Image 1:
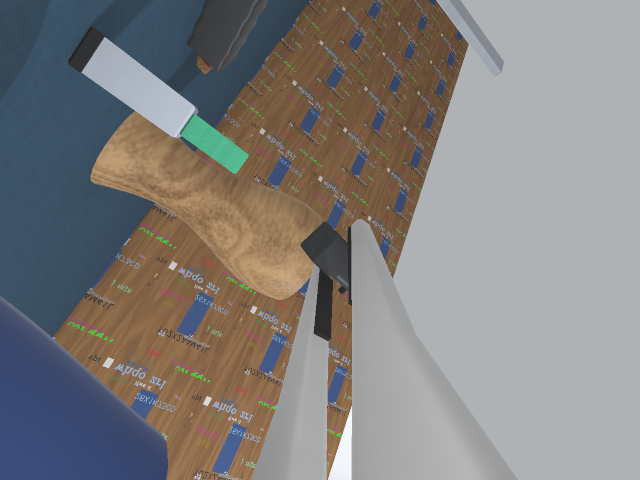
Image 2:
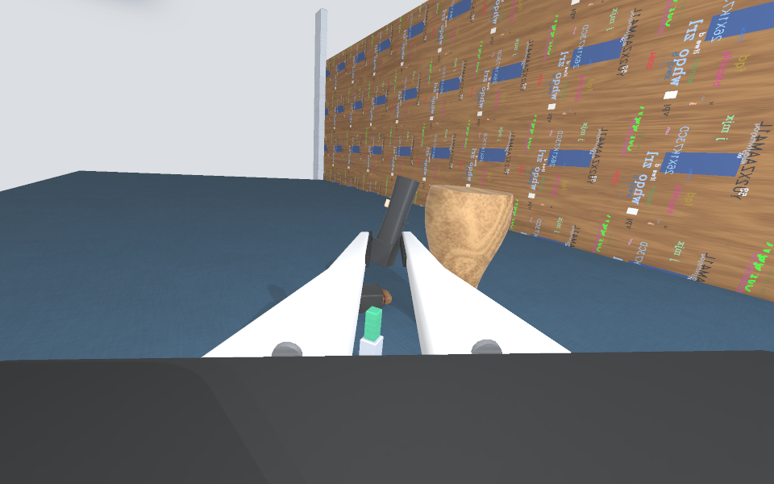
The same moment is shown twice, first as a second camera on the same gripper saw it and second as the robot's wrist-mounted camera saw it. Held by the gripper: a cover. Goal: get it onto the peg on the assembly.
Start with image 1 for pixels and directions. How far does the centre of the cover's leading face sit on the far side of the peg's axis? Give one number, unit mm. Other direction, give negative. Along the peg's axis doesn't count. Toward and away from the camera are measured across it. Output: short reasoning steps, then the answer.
Image 1: leading end at (318, 240), peg at (242, 164)
Image 2: leading end at (379, 262), peg at (374, 309)
Let g be the gap along the axis, d the offset away from image 1's camera, and s the offset downward in image 1
s ≈ 5.0 mm
In image 1 it looks 32.5 mm out along the axis: 1.0 g - 0.07 d = 32.5
In image 2 it looks 23.5 mm out along the axis: 0.87 g + 0.43 d - 0.24 s = 23.5
Solving: g = 32.0 mm, d = -7.3 mm
Answer: -7.3

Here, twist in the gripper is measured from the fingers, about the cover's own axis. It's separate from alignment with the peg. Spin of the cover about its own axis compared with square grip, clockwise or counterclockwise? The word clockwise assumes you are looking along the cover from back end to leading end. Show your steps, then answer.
Across its leading end, its midline runs from (305, 252) to (332, 227)
Square in the fingers, that would run from (303, 248) to (334, 231)
So it's rolled about 23° clockwise
Answer: clockwise

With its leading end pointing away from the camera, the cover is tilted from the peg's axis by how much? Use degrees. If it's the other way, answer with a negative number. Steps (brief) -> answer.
Leading end at (318, 240)
10 mm back along its center line: (335, 257)
If it were straight, that would be at (341, 256)
The difference has a component of 3.1 px farther from the camera
At about 1.39 px/mm, that's 3.1 / 1.39 = 2.2 mm
Its back end leans asin(2.2 / 10) = 13° that way, so its leading end points closer to the camera
Answer: -13

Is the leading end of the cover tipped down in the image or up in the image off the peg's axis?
up

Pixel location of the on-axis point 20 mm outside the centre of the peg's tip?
(293, 202)

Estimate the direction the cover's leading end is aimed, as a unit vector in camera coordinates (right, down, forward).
[-0.57, -0.59, -0.57]

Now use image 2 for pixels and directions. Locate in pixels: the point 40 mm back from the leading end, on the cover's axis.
(405, 186)

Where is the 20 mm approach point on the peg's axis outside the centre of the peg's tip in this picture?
(376, 277)

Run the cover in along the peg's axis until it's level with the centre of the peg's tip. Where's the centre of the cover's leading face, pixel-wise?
(375, 318)

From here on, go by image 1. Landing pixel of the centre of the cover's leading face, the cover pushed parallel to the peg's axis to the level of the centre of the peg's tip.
(233, 179)

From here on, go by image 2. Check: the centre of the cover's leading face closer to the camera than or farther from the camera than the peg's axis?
closer

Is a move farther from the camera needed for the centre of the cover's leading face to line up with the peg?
yes

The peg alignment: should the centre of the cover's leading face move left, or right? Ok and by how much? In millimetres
left, 0.9 mm
